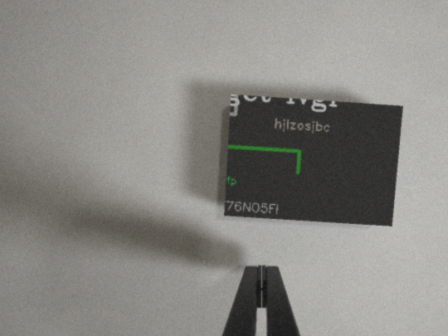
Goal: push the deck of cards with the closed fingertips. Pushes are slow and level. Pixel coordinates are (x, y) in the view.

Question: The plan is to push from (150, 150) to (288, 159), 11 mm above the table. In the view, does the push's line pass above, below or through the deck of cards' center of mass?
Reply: Through it

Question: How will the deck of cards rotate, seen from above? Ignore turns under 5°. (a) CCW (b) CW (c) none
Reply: c
